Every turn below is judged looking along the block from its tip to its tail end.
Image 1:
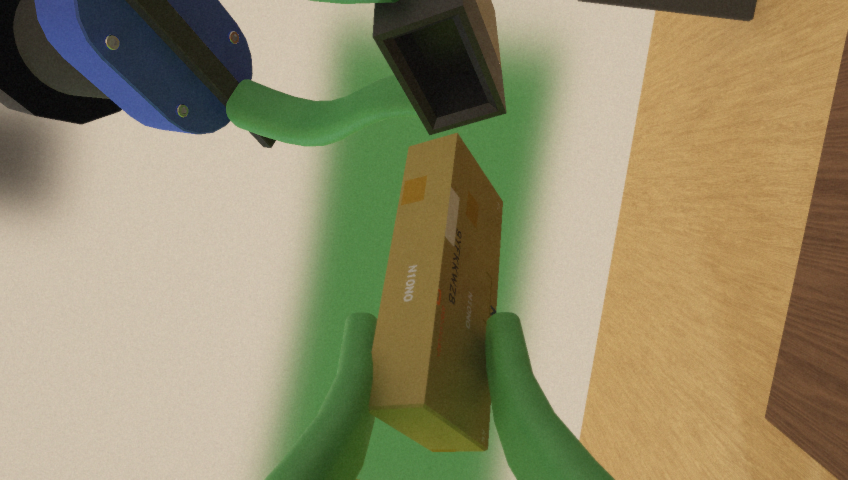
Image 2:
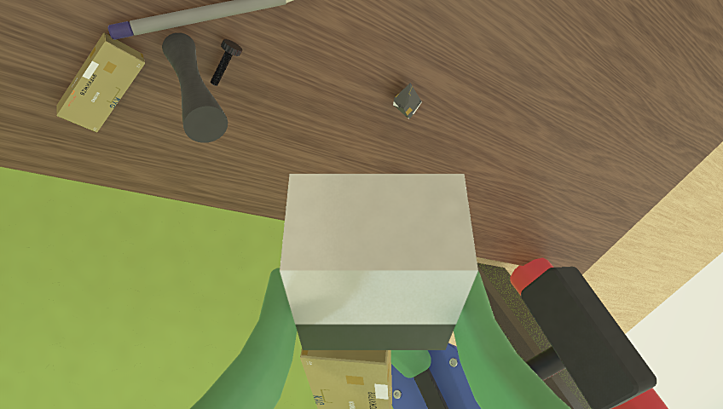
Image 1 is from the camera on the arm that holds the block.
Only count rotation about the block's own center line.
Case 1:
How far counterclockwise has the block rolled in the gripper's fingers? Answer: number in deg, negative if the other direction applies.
-29
